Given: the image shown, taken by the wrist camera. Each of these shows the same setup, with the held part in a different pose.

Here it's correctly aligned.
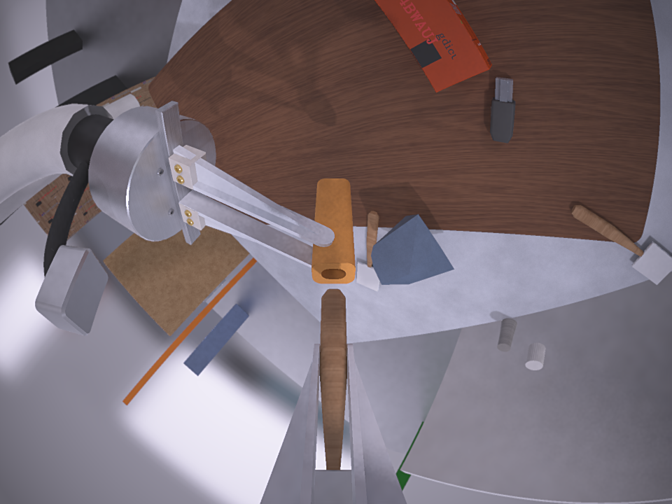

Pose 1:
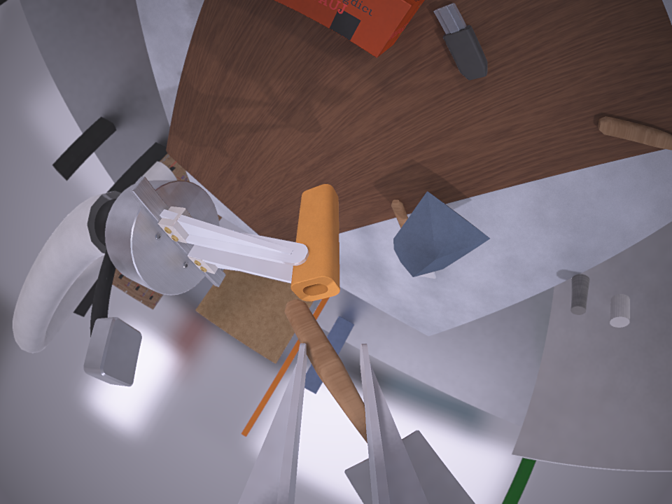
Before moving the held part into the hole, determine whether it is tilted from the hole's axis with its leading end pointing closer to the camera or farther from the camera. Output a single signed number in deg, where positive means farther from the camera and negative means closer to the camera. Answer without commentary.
15

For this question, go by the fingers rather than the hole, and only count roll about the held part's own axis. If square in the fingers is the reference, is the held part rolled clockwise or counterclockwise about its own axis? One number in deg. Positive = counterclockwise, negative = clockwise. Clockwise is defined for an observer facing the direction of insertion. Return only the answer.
3

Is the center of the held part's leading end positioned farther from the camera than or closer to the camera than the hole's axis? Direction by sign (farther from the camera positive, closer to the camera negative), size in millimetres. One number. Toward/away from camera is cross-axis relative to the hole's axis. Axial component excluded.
7.4

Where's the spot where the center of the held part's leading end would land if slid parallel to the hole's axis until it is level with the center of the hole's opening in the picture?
[293, 296]

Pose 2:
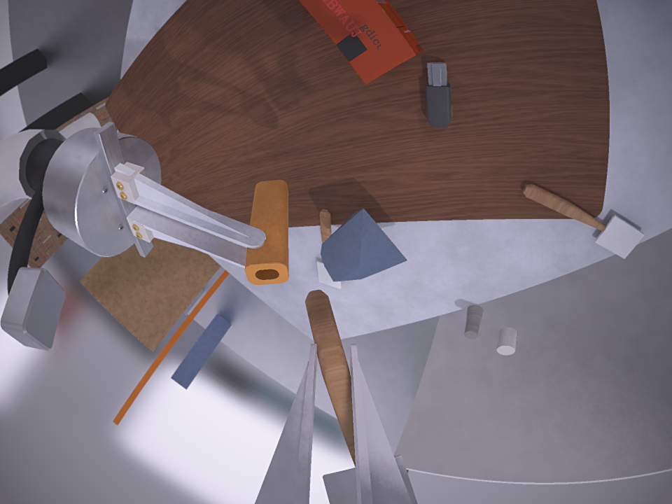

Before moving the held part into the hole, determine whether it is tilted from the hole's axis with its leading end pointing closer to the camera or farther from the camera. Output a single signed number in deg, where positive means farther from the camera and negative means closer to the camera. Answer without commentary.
1

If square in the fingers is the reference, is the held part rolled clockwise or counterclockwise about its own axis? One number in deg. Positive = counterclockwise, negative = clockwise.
0

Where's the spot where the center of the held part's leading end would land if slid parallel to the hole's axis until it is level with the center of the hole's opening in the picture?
[313, 271]

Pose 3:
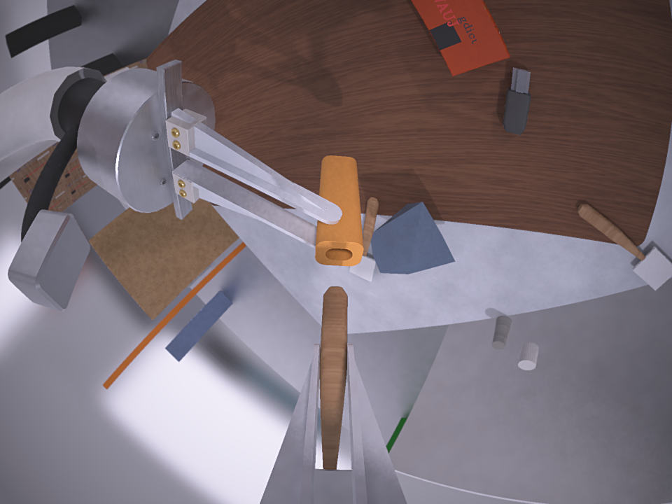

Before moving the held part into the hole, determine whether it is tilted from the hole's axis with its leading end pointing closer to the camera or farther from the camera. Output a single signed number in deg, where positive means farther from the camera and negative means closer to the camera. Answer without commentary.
-3

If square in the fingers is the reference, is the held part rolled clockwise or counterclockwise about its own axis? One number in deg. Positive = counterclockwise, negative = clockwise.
0

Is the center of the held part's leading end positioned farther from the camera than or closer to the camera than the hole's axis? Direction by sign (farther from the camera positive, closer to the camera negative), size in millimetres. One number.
12.9

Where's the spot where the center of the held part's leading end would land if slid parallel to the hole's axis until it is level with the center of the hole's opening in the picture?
[335, 271]

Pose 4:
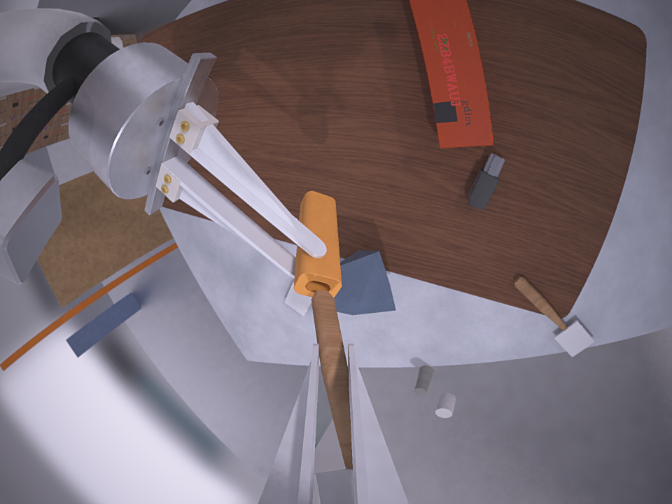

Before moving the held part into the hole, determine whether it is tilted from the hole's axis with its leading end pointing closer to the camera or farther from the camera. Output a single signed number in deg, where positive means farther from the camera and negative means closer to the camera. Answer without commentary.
-3

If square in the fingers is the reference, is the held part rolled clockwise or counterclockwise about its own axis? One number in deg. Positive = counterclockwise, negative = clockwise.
-25

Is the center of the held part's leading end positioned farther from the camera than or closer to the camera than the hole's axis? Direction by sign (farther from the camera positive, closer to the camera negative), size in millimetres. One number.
0.4

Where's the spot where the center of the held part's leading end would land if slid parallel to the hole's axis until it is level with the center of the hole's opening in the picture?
[321, 287]

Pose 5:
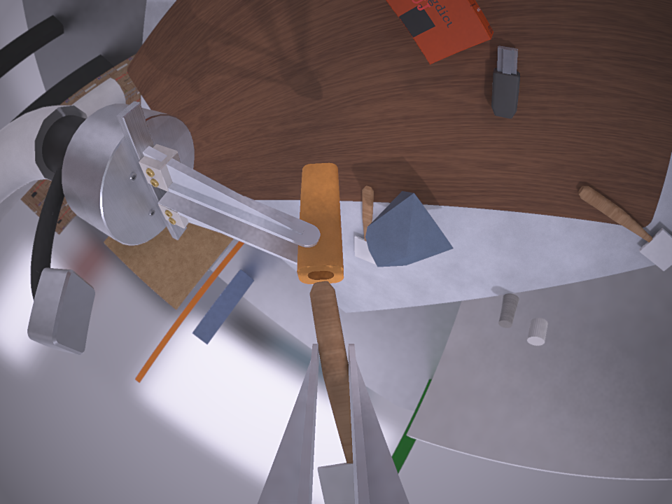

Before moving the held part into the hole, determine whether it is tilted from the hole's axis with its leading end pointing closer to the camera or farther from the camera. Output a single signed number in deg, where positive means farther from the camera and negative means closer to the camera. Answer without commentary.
-11

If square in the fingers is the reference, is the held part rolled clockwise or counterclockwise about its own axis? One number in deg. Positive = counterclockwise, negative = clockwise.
-1

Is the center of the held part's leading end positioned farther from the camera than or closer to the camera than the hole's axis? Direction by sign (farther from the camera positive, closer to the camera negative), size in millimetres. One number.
-4.1

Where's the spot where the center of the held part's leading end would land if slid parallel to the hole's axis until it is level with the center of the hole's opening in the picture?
[320, 271]

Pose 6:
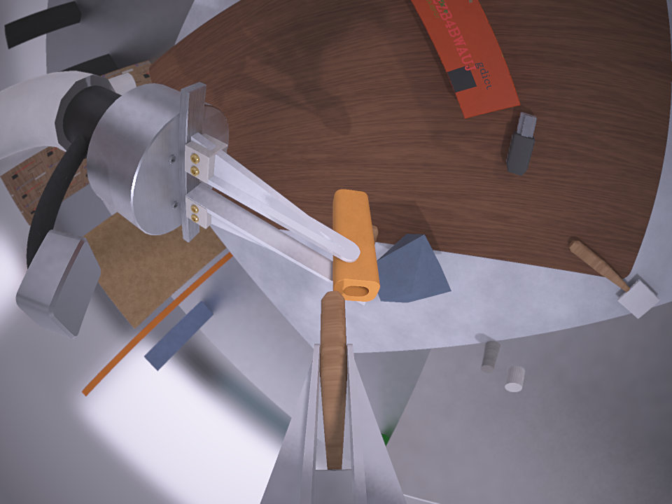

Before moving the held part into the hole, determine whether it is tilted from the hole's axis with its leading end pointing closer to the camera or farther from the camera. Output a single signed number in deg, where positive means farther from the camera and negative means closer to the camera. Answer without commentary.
3

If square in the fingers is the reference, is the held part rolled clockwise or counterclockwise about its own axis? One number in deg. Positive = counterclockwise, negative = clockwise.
11

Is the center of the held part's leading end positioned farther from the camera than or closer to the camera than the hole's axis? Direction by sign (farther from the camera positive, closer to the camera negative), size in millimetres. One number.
1.1

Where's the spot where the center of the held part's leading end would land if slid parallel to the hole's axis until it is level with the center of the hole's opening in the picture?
[332, 293]

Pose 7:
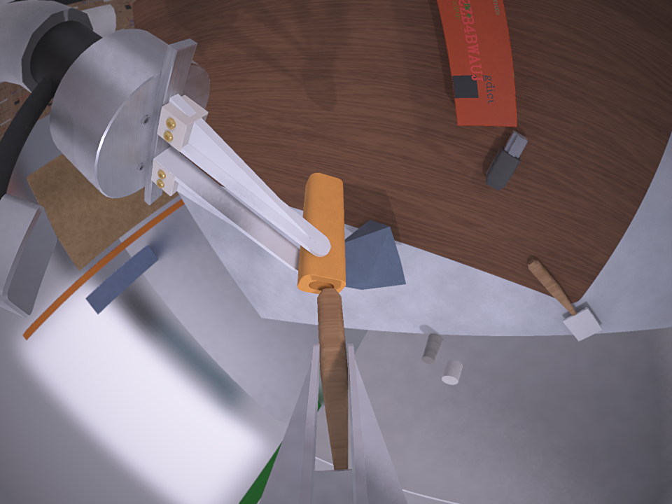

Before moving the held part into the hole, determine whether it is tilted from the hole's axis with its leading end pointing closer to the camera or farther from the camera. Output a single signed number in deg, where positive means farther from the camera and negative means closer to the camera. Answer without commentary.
6

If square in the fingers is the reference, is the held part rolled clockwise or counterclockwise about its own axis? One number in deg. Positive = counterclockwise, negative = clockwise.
0

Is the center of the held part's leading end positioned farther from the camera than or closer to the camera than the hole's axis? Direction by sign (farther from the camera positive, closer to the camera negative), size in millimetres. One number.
1.1

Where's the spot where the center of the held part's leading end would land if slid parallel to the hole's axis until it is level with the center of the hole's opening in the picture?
[328, 287]
